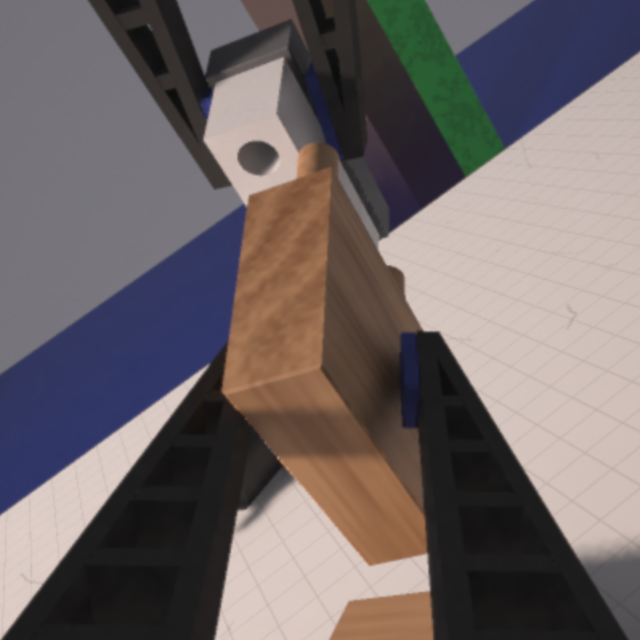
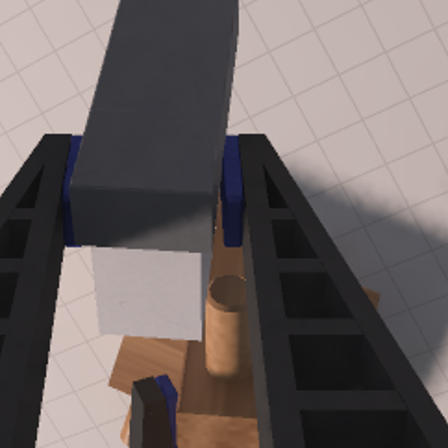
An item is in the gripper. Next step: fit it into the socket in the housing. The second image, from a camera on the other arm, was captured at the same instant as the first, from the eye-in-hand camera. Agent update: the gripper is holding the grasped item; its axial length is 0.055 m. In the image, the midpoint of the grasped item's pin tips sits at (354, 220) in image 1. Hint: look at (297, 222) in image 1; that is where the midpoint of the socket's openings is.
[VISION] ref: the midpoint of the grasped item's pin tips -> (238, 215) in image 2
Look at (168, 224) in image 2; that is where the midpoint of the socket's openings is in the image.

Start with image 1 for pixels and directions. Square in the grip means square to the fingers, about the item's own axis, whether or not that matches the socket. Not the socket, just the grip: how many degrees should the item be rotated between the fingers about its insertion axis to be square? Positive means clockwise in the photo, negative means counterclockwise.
24°
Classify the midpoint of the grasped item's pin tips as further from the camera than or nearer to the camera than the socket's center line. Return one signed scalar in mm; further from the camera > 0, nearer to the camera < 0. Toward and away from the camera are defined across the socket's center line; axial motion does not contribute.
-1.8
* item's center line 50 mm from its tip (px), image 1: (348, 451)
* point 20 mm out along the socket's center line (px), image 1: (289, 301)
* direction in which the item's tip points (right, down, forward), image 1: [0.00, -0.76, 0.66]
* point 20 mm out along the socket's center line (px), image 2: (172, 319)
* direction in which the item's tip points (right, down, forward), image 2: [-0.03, -0.74, -0.67]
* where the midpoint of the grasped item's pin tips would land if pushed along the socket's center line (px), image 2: (238, 213)
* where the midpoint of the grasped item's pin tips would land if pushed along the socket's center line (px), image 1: (354, 219)
